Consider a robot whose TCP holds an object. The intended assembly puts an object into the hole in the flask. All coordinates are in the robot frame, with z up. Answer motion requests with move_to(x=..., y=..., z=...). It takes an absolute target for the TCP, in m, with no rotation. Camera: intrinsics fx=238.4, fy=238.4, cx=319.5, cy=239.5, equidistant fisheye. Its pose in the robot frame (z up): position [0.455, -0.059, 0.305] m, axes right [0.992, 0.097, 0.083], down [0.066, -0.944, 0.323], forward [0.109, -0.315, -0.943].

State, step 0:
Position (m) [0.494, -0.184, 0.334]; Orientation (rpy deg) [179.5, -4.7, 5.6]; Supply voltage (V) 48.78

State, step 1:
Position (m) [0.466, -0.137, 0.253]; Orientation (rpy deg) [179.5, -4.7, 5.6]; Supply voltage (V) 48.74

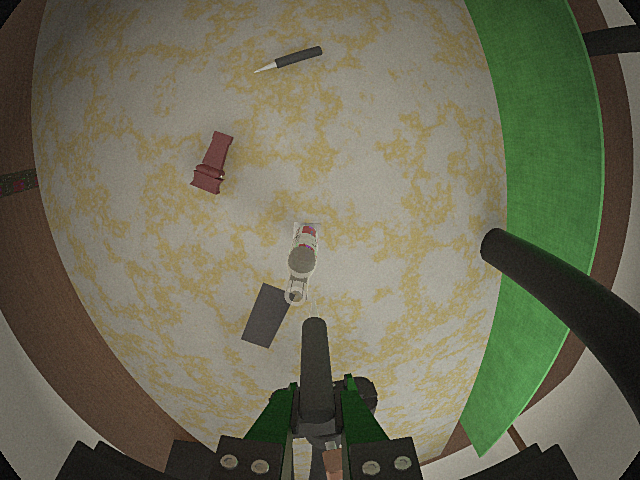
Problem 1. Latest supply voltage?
48.74 V
